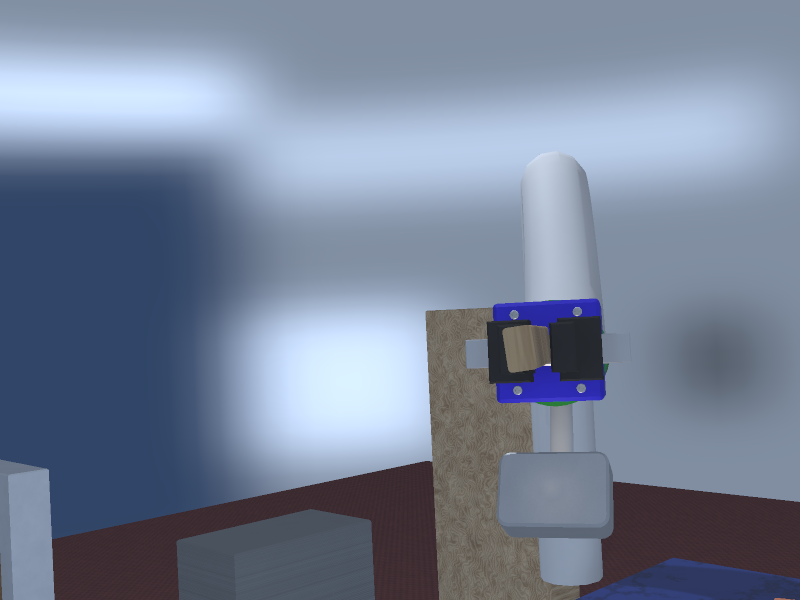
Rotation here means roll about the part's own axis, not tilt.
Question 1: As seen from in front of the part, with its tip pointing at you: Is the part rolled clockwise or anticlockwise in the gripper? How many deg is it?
Anticlockwise, 6.1 deg

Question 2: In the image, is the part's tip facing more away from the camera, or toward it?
Toward
